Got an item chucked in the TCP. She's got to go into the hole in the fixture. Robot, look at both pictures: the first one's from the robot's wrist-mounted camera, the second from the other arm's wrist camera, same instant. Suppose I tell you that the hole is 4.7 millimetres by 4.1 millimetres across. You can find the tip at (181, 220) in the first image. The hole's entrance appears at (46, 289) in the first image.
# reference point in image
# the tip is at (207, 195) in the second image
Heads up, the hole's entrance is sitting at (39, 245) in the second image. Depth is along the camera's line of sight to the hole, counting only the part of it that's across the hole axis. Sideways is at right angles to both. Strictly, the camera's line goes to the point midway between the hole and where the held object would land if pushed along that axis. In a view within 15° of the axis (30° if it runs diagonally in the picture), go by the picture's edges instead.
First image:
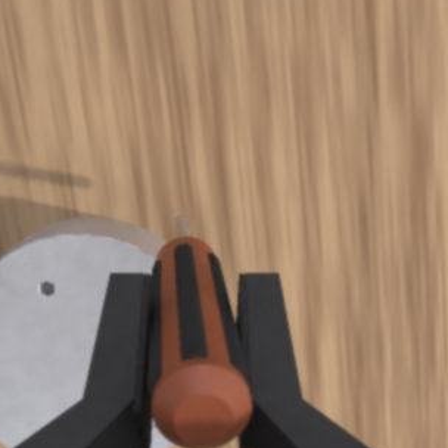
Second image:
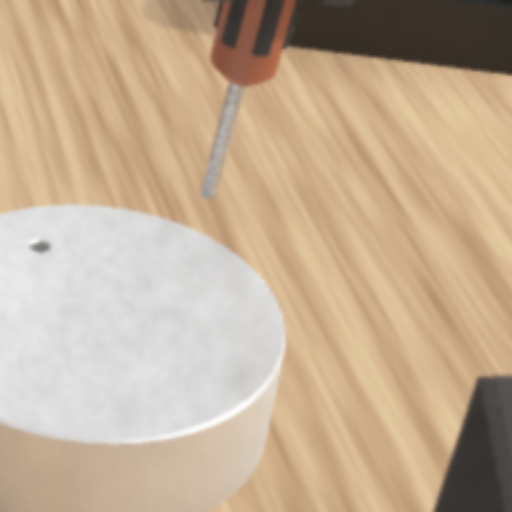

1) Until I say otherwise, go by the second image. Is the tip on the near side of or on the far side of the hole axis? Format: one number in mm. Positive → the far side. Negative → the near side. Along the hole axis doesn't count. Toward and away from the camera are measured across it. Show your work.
The second image: tip at (207, 195), hole at (39, 245)
The first image: tip at (181, 220), hole at (46, 289)
Let g be the gap along the axis, d the offset away from the second image's camera, and s the offset to the right in the second image
s ≈ 35.6 mm
In the second image it looks 14.3 mm out along the axis: 0.82 g + 0.57 d - 0.04 s = 14.3
In the first image it looks -37.9 mm out along the axis: 0.38 g - 0.8 d - 0.47 s = -37.9
Solving: g = 0.6 mm, d = 26.7 mm
Answer: 26.7
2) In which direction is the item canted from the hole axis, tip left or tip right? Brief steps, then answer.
Tip at (207, 195)
30 mm back along its center line: (237, 86)
If it were straight, that would be at (224, 78)
The difference has a component of 12.4 px right
At about 4.65 px/mm, that's 12.4 / 4.65 = 2.7 mm
Its back end leans asin(2.7 / 30) = 5° that way, so its tip points left
Answer: left
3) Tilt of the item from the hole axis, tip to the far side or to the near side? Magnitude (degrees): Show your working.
Tip at (207, 195)
30 mm back along its center line: (237, 86)
If it were straight, that would be at (224, 78)
The difference has a component of 5.6 px to the near side
At about 2.24 px/mm, that's 5.6 / 2.24 = 2.5 mm
Its back end leans asin(2.5 / 30) = 5° that way, so its tip points to the far side
Answer: 5° to the far side
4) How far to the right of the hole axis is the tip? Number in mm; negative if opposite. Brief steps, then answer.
Tip at (207, 195), hole at (39, 245)
Gap along the axis ≈ 0.3 mm
Pushed straight in, it lands at (207, 196)
Its miss has a component of 160.5 px right
Scale that way ≈ 4.51 px/mm
Offset = 160.5 / 4.51 = 35.6 mm
Answer: 35.6
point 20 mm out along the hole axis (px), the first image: (27, 312)
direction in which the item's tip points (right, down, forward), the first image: [-0.07, -0.34, 0.94]
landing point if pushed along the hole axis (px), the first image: (181, 220)
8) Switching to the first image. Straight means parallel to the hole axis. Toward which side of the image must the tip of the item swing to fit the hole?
Right
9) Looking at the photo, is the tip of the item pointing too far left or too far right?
It's pointing too far left.
